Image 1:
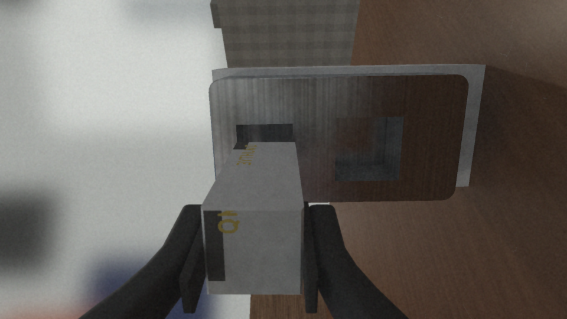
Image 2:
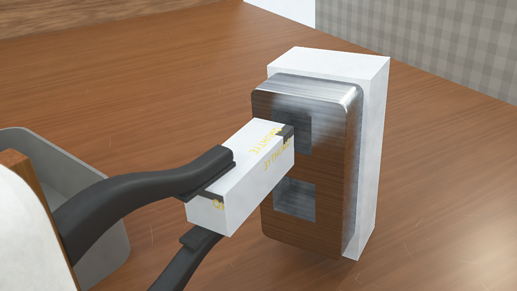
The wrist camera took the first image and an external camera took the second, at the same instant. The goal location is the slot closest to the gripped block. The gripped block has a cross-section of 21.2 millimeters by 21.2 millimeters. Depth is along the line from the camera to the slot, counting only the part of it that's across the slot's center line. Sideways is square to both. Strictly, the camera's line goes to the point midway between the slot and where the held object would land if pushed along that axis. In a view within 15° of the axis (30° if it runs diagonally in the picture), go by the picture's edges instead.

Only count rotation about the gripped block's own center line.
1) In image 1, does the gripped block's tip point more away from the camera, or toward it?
Away
